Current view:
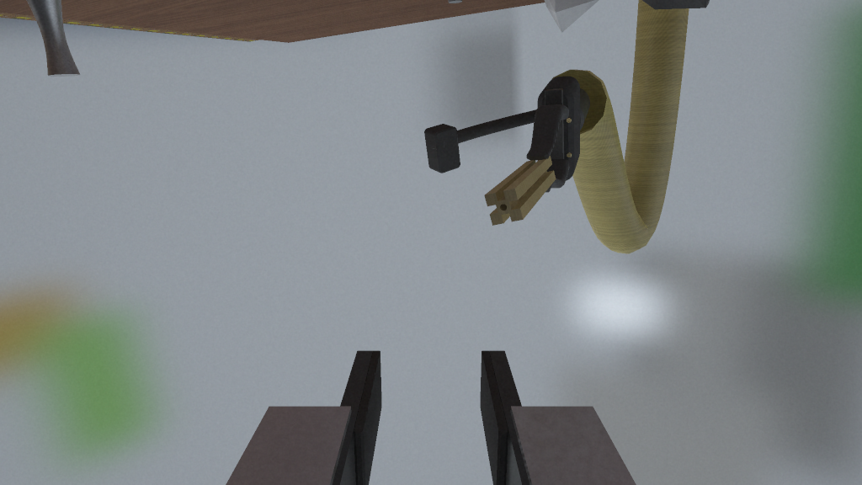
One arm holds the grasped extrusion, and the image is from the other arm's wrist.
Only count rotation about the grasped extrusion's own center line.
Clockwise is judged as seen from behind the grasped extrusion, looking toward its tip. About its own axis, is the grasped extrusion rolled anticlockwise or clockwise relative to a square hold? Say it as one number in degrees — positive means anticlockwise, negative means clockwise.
-13
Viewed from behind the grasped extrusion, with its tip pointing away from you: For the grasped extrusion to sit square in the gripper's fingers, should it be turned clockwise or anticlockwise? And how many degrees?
Anticlockwise, 13°
